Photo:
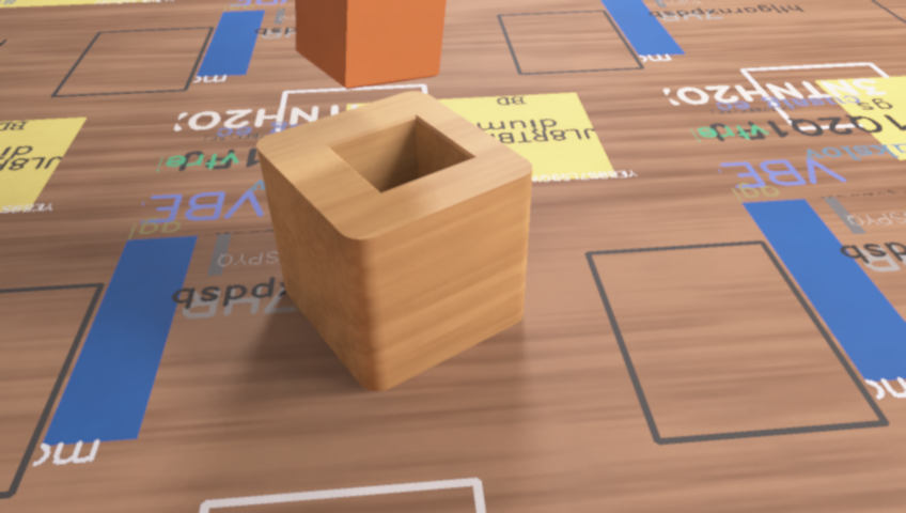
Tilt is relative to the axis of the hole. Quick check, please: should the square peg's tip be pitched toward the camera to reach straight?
No
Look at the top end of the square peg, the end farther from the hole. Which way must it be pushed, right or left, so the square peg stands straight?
Left
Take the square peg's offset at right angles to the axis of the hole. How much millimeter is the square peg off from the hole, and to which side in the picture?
9 mm to the left
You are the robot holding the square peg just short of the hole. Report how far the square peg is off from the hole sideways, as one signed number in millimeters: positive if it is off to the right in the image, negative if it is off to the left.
-9 mm
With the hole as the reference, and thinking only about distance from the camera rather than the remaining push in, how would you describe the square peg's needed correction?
Closer to the camera
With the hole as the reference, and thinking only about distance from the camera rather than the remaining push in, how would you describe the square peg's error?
Further from the camera than the target
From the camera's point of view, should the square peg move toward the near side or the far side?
Toward the near side.
